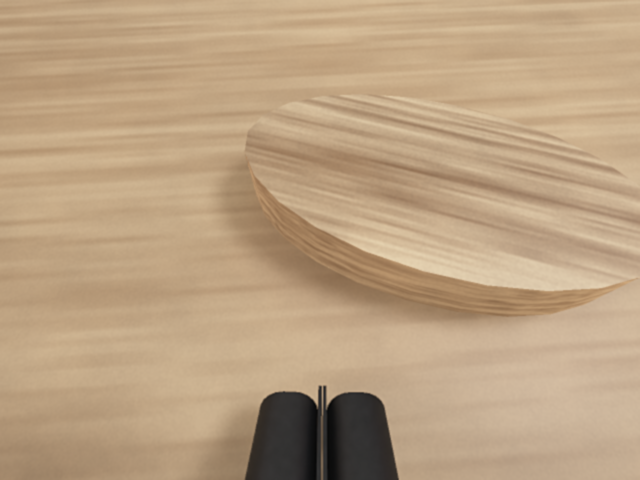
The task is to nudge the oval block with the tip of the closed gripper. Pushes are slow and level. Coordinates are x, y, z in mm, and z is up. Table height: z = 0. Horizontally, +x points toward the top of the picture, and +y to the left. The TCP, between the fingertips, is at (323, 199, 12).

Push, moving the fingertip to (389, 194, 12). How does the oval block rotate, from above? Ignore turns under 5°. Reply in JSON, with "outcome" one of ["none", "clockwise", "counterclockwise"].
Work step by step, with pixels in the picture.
The push goes from (322, 404) to (340, 146).
In the picture, it goes mostly up.
The center of mass is at (432, 201). Projected to the push's height, it's at (434, 197).
The push's line passes left of the center of mass.
Pushing up, left of the center of mass, turns it clockwise.
Answer: {"outcome": "clockwise"}

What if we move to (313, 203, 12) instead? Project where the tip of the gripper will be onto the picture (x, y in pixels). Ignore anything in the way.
(300, 464)
